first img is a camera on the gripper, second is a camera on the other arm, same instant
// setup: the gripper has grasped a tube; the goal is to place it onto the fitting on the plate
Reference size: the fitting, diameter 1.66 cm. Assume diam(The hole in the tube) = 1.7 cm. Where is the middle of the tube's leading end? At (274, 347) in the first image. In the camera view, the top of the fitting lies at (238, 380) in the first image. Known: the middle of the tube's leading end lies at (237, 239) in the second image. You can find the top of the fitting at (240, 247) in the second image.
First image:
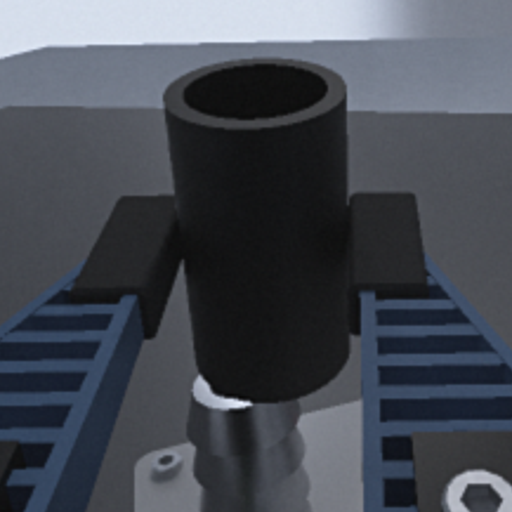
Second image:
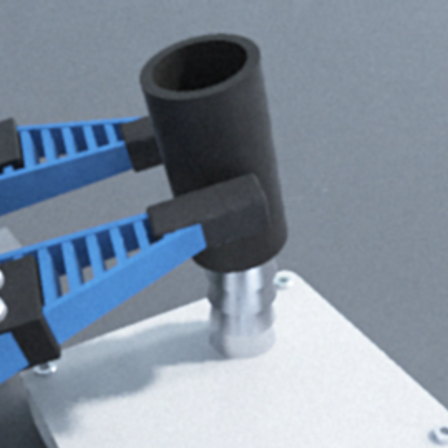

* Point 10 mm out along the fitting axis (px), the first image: (229, 318)
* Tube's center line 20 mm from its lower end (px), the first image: (265, 225)
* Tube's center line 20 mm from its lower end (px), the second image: (219, 158)
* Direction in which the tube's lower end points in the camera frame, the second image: [0.19, 0.63, 0.76]
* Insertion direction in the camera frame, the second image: [0.04, 0.72, 0.69]
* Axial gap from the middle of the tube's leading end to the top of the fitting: 6.0 mm
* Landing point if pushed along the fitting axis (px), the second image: (238, 263)
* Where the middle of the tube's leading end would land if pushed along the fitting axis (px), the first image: (279, 385)
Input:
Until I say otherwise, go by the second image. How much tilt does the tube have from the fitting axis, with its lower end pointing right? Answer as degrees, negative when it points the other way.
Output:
8.5
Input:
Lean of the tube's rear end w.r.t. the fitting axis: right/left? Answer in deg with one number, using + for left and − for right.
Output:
8.5
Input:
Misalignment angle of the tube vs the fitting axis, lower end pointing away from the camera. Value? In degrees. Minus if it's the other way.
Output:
6.9
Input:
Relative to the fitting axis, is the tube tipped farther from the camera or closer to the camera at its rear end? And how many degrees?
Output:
6.9 degrees closer
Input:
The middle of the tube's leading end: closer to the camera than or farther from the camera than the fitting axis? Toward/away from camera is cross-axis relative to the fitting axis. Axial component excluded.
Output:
Closer
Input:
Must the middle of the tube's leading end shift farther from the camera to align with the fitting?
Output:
Yes
